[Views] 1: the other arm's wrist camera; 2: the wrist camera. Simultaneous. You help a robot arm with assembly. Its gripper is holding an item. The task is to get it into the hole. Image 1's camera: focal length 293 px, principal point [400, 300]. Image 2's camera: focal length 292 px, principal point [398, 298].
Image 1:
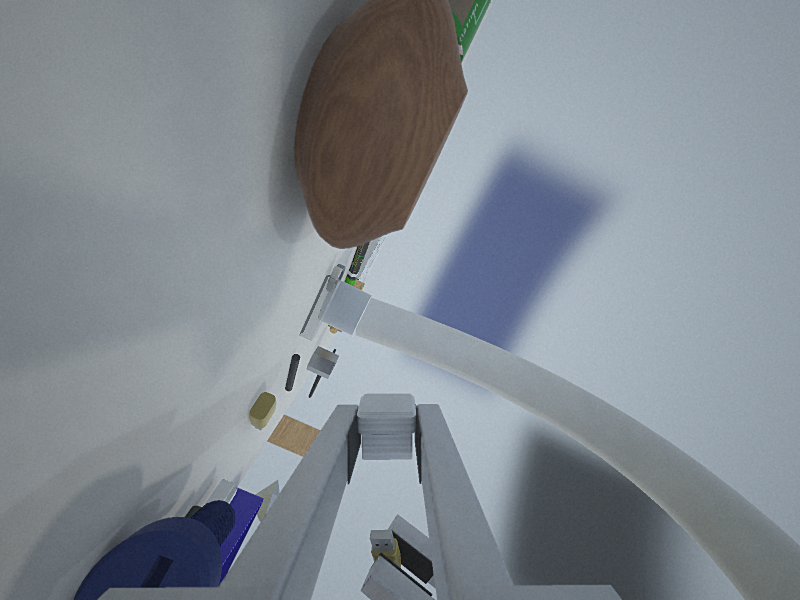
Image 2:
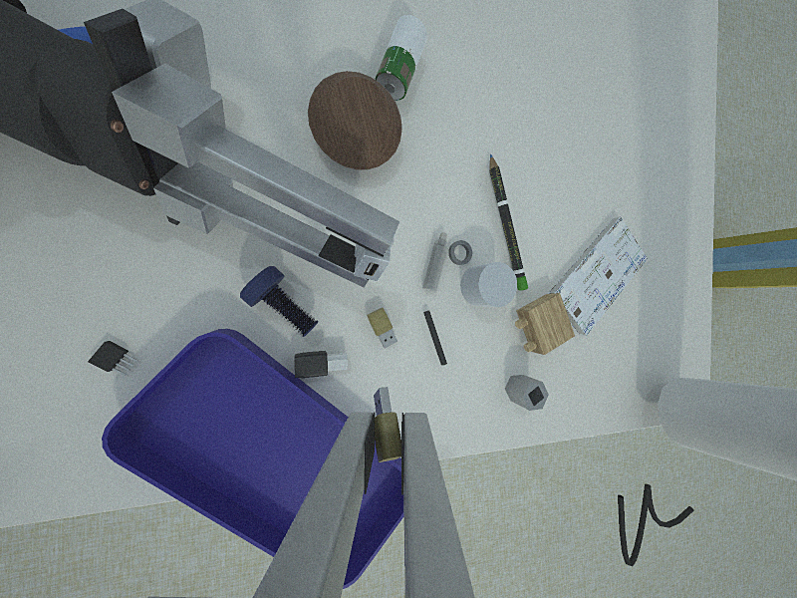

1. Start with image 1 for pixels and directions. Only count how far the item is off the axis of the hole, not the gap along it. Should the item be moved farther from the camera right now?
No

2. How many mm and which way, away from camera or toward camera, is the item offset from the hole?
12.7 mm away from the camera.

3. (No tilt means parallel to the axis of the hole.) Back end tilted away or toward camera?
away

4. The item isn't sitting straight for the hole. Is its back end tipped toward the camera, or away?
Away

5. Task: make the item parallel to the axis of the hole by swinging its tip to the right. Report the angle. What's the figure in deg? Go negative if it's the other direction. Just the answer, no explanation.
+9

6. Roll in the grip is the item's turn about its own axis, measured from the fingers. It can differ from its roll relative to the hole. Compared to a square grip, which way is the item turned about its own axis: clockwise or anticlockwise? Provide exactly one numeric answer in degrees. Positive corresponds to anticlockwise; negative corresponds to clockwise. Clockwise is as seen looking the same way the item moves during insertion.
-17
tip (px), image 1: [380, 534]
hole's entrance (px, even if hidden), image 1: [387, 448]
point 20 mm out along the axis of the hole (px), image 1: [388, 484]
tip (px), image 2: [380, 390]
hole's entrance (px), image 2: [371, 269]
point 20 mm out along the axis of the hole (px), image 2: [367, 300]
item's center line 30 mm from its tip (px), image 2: [390, 459]
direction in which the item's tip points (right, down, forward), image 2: [-0.18, -0.83, 0.52]
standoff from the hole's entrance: 64.9 mm
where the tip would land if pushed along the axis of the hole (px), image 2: [388, 279]
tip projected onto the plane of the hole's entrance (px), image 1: [378, 431]

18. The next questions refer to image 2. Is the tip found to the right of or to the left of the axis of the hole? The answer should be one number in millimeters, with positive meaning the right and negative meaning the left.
+10.4

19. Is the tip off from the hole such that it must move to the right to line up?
no
